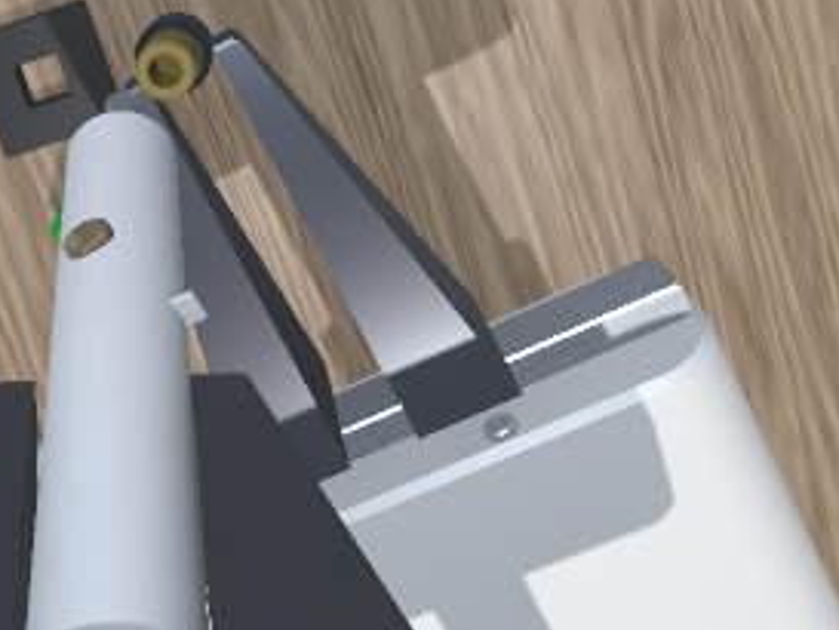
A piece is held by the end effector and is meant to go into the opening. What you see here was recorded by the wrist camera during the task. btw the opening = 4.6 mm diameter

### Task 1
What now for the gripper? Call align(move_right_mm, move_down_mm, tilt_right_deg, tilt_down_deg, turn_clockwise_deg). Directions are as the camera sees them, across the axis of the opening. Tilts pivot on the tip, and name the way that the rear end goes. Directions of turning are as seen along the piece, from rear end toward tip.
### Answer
align(2.8, -0.3, -6, -18, 0)

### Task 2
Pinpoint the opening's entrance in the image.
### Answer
(164, 71)

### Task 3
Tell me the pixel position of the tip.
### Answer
(121, 107)

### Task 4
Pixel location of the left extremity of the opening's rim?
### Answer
(147, 70)

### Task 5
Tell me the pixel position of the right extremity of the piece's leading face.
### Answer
(139, 106)

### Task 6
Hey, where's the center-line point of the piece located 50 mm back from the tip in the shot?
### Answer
(119, 416)

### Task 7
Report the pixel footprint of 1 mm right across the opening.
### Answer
7.4

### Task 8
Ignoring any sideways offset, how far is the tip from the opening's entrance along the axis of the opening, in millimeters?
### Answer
Unclear when looking along the axis: probably 17 to 35 mm. A side view would settle it.

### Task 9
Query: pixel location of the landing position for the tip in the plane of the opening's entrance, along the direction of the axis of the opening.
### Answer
(144, 73)

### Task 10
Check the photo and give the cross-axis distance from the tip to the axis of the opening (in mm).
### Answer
2.8 mm
